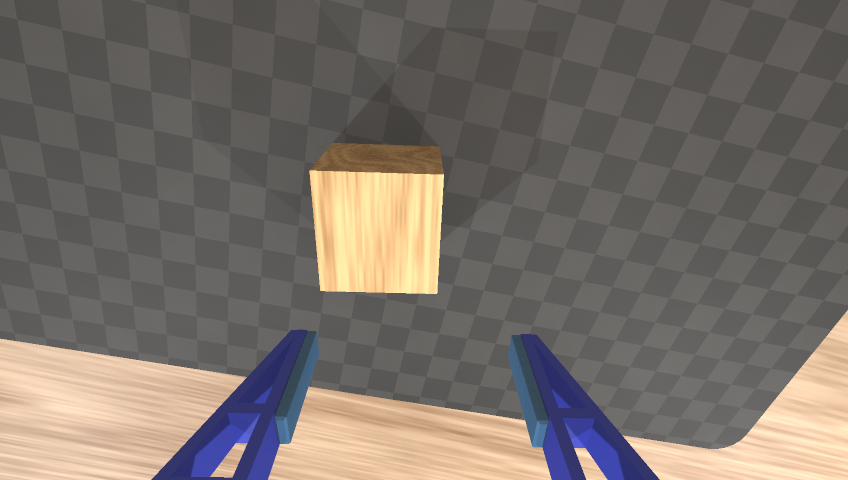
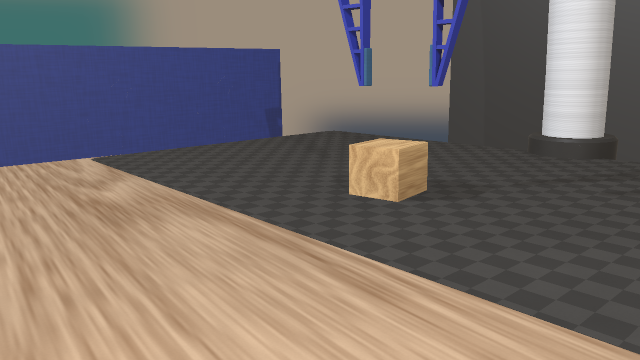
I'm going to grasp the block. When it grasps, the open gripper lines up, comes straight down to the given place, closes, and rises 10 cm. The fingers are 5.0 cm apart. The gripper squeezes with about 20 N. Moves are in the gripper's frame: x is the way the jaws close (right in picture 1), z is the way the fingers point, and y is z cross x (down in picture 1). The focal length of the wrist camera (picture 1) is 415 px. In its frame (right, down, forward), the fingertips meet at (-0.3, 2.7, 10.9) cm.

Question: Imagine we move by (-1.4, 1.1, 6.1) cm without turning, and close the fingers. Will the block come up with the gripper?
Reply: Yes.

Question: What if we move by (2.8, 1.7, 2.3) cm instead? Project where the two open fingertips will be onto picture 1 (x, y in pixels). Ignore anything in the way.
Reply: (424, 337) and (575, 340)

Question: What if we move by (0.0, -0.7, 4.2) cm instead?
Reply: (343, 246) and (488, 249)

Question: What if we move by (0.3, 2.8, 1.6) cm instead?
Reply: (344, 377) and (497, 379)
